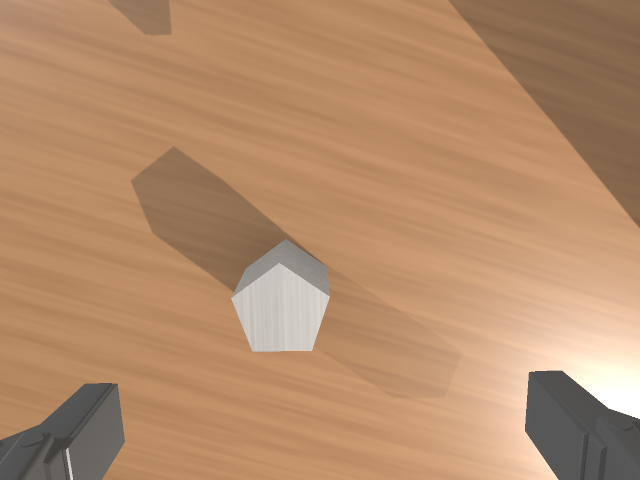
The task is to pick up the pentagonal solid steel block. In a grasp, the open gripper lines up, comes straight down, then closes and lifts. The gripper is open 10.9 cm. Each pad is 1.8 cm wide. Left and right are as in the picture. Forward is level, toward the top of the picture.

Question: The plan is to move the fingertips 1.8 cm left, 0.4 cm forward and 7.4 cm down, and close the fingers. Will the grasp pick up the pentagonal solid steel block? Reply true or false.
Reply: true

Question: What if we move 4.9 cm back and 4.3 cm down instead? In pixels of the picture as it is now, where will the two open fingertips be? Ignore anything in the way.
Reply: (176, 467) and (468, 459)

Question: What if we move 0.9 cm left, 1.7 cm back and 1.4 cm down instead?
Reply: (112, 438) and (471, 428)

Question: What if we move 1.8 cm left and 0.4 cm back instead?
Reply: (55, 427) and (458, 416)
